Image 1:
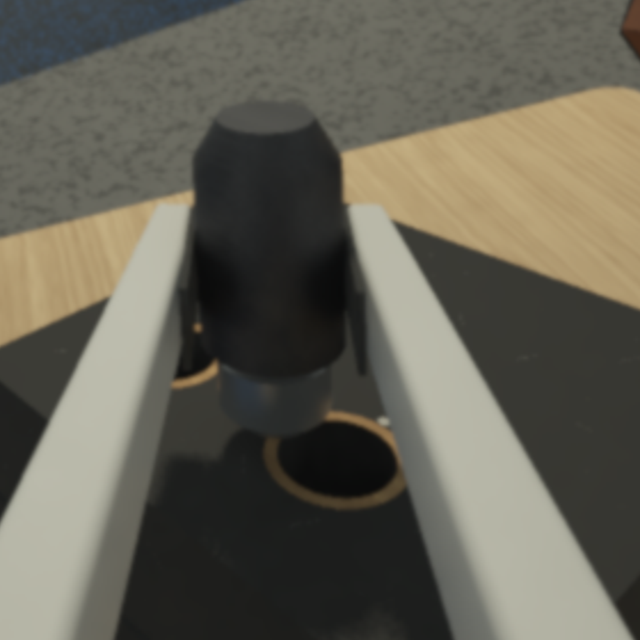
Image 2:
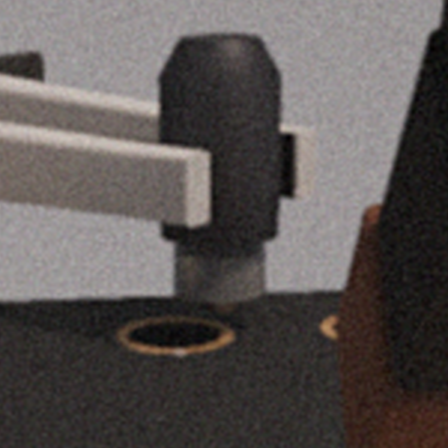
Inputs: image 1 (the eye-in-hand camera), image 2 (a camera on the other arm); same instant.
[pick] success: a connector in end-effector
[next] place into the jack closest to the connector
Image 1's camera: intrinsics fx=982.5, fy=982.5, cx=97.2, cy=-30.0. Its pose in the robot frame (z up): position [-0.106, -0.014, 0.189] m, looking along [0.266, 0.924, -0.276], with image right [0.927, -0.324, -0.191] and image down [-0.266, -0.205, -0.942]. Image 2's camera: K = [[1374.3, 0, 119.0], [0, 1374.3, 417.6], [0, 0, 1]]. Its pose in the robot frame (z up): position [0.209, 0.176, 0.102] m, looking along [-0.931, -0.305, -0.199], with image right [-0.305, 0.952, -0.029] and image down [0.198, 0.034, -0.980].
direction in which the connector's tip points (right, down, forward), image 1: [0.06, 0.98, 0.18]
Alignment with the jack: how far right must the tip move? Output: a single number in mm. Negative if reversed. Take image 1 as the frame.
9.6
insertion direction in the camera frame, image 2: [0.02, 0.93, 0.36]
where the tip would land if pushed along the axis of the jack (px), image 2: (219, 327)
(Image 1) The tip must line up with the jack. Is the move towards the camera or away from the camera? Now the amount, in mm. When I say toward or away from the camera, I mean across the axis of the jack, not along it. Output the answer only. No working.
towards, 3.1 mm
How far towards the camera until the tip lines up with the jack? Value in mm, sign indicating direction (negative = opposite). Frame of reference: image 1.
3.1
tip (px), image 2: (219, 303)
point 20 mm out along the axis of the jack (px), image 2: (173, 235)
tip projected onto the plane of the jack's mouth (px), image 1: (275, 440)
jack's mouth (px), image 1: (336, 456)
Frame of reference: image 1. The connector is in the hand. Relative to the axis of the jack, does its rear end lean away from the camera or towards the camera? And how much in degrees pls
0 deg
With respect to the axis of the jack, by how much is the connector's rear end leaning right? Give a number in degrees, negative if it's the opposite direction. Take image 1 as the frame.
0
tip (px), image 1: (275, 413)
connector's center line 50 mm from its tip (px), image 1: (265, 123)
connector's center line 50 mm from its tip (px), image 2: (219, 43)
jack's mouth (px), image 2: (174, 334)
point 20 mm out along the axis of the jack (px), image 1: (334, 343)
